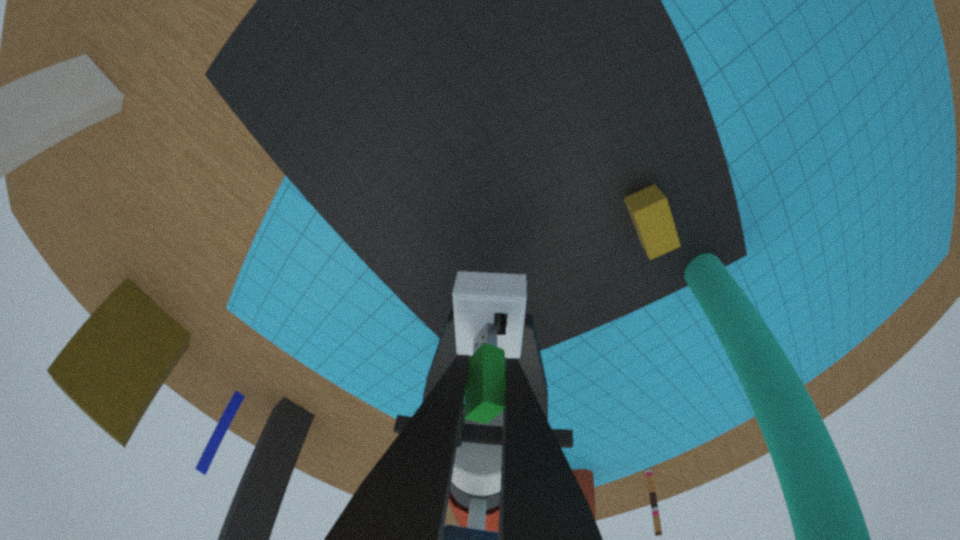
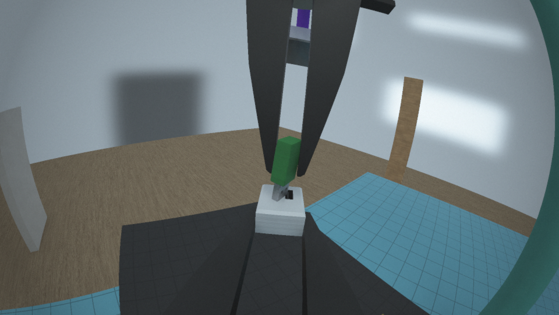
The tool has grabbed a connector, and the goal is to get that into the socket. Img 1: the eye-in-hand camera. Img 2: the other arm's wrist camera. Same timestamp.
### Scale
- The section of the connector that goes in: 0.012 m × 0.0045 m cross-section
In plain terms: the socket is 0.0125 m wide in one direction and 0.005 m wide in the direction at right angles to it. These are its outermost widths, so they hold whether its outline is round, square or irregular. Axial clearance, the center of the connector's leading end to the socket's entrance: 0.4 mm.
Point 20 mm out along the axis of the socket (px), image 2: (292, 165)
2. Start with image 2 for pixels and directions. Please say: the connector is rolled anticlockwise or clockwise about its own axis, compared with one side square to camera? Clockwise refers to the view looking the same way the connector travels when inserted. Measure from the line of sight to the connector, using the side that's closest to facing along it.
Clockwise
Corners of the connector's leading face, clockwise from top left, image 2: (271, 199), (281, 191), (287, 194), (277, 202)
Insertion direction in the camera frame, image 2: [-0.08, 0.94, 0.32]
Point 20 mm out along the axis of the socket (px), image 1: (497, 363)
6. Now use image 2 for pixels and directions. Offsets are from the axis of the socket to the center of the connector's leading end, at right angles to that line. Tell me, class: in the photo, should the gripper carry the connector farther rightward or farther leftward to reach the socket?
It should carry it farther rightward.
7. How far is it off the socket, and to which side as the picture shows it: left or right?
6.0 mm to the left
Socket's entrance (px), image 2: (289, 194)
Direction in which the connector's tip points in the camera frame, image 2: [-0.16, 0.91, 0.37]
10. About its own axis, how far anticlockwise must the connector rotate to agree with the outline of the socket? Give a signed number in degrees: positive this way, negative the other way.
29.0
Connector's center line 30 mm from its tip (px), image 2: (288, 152)
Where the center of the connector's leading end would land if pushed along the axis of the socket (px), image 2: (279, 197)
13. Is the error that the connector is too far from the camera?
No
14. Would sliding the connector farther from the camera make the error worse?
No
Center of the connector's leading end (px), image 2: (279, 196)
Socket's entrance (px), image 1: (500, 324)
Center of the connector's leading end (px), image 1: (484, 332)
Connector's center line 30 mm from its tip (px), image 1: (485, 395)
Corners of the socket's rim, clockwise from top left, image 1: (494, 312), (507, 313), (506, 335), (493, 335)
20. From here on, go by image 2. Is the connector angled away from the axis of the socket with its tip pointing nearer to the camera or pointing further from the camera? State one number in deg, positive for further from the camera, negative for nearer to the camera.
2.6
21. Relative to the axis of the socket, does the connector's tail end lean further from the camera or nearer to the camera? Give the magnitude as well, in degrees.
Nearer, 2.6 degrees
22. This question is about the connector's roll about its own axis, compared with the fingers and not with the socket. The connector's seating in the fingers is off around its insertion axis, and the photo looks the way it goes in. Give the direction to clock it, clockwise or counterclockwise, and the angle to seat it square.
counterclockwise, 26.5°
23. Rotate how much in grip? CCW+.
+26.5°
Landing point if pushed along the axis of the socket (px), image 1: (484, 331)
